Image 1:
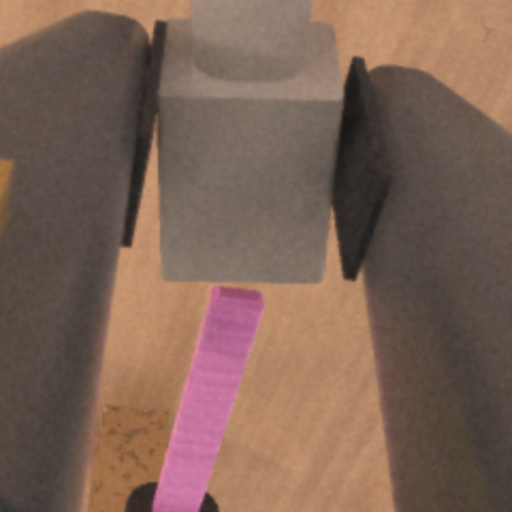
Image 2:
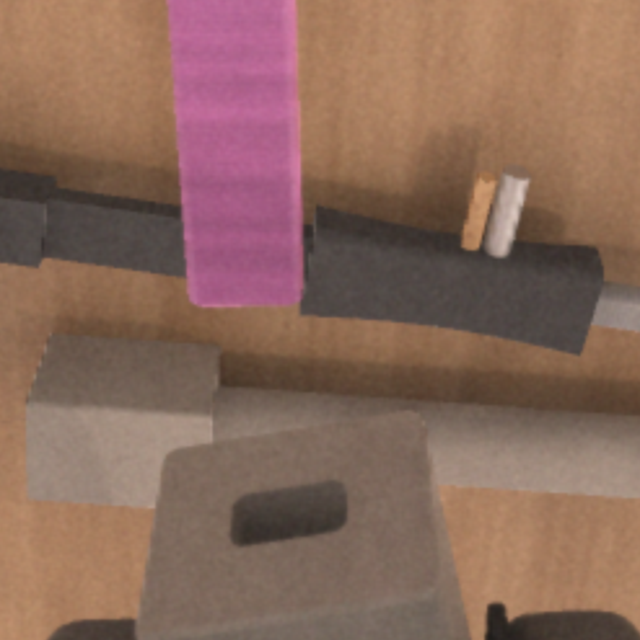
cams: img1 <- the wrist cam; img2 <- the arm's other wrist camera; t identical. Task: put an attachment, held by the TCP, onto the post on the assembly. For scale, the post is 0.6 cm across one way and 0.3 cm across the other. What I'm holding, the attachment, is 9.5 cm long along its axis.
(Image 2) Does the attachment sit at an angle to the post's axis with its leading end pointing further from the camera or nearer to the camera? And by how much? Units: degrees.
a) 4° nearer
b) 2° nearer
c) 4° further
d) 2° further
d

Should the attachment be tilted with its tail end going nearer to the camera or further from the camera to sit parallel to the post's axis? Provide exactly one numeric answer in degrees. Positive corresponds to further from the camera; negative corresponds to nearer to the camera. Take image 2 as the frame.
+2

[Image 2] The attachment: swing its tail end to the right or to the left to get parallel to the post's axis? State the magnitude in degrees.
left, 10°

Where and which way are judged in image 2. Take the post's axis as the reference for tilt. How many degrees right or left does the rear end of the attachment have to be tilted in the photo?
10° left.

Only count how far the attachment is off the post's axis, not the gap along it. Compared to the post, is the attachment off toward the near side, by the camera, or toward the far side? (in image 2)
Toward the near side, 4 mm.

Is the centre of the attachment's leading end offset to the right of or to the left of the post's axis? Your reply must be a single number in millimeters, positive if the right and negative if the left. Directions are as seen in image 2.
+2

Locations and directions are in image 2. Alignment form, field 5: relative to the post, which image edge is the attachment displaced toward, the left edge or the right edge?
Right edge
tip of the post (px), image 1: (239, 293)
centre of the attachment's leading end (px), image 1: (243, 238)
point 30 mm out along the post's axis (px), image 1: (304, 72)
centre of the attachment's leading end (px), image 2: (288, 512)
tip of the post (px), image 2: (247, 297)
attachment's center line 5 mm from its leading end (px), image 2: (307, 578)
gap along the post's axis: 12 mm
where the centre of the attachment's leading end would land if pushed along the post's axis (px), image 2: (282, 343)
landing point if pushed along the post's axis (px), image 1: (220, 315)

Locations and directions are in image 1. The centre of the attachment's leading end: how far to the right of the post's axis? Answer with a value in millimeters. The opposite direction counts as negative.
-1

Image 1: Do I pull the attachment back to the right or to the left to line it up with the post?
right
